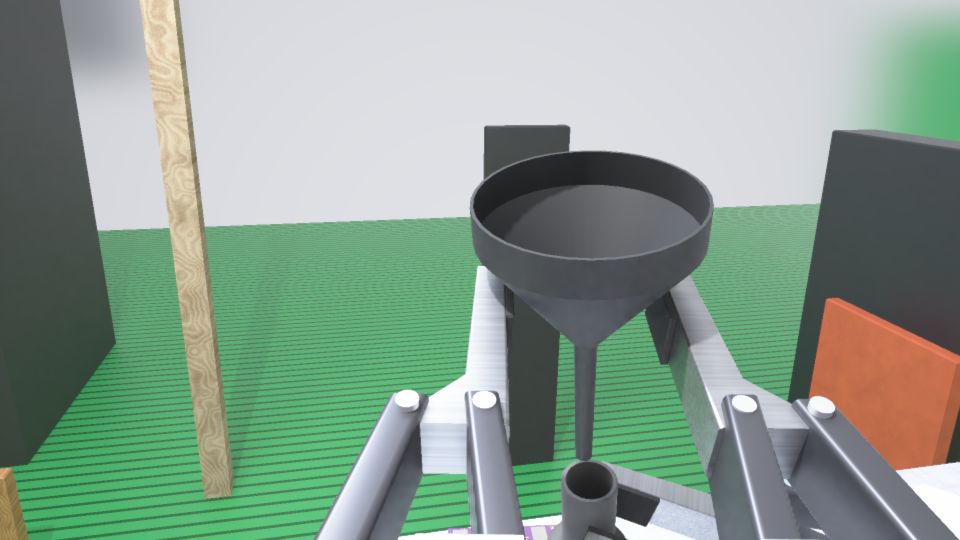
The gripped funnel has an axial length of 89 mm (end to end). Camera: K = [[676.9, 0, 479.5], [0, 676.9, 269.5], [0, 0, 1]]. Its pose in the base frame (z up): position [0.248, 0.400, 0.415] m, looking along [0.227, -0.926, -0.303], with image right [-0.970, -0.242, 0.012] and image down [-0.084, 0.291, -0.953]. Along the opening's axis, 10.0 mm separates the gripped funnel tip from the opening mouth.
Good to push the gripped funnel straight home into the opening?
Yes. It's lined up and straight, so slide it straight in.

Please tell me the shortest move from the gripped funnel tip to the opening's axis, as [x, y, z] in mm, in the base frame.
[-2.0, 0.9, -0.2]

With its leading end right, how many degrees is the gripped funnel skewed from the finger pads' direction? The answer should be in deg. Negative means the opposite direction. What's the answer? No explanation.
4

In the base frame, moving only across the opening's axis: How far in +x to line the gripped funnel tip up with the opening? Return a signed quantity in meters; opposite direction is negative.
-0.0020

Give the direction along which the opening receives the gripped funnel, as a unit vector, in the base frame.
[-0.02, -0.27, -0.96]

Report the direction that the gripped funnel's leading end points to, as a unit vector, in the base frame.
[-0.02, -0.27, -0.96]

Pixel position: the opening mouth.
(589, 479)

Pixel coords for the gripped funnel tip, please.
(583, 454)

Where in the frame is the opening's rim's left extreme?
(565, 478)

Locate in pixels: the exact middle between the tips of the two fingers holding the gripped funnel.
(579, 290)

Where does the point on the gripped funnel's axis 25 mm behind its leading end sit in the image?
(584, 394)

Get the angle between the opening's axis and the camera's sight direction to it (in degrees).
40°

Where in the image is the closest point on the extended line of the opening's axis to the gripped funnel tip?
(589, 457)

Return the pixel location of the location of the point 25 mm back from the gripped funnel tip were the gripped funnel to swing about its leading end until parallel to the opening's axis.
(584, 394)

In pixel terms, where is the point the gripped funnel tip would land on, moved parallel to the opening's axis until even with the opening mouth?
(583, 476)
